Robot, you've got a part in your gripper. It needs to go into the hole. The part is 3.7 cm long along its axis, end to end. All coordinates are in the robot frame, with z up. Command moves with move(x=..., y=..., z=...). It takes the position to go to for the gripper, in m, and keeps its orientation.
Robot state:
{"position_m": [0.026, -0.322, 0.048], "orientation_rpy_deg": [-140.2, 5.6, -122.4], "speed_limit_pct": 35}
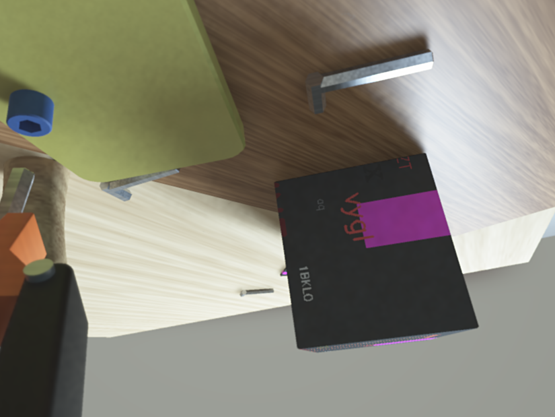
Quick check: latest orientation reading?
[-140.2, 5.6, -122.4]
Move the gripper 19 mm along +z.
move(x=0.026, y=-0.322, z=0.067)
